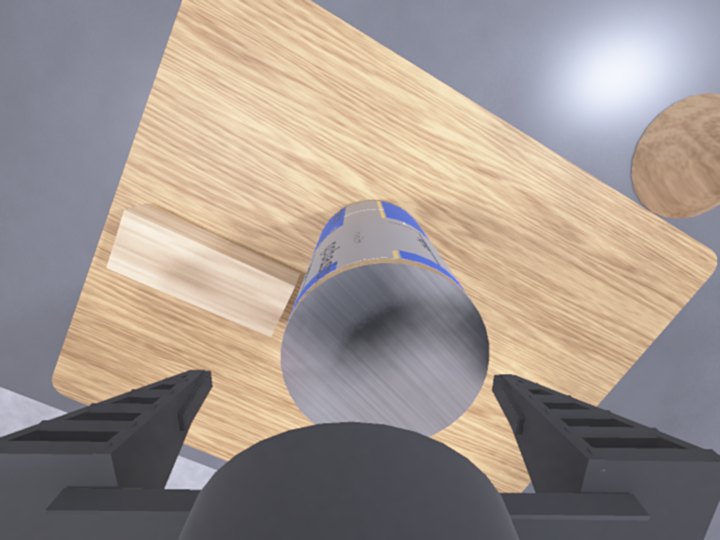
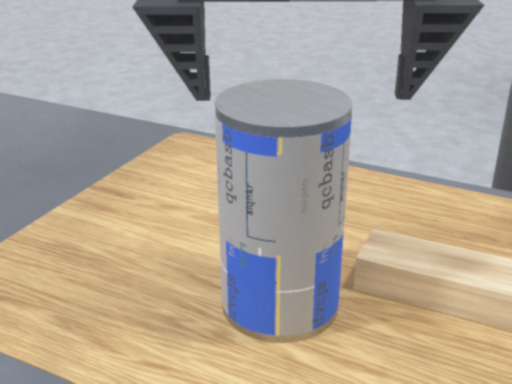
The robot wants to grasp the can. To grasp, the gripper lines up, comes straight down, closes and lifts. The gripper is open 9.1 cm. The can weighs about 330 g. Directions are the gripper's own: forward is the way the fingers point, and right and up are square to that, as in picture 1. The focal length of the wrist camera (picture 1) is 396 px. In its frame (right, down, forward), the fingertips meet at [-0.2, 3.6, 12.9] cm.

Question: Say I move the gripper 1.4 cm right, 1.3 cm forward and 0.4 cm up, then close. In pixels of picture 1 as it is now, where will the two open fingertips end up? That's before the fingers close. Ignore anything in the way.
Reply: [263, 346] and [520, 350]

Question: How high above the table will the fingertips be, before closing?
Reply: 10.7 cm

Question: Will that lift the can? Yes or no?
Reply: Yes

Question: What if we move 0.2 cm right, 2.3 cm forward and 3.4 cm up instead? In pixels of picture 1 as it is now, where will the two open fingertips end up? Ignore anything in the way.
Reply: [230, 256] and [489, 260]

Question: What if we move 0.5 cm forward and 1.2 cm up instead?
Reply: [212, 336] and [490, 340]
